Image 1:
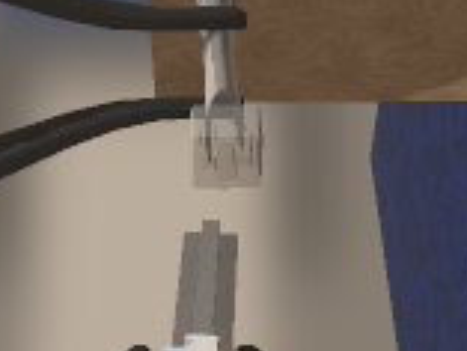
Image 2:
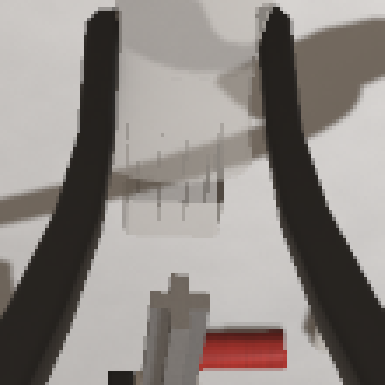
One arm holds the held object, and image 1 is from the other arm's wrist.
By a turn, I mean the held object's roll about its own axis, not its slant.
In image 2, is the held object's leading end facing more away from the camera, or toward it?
away
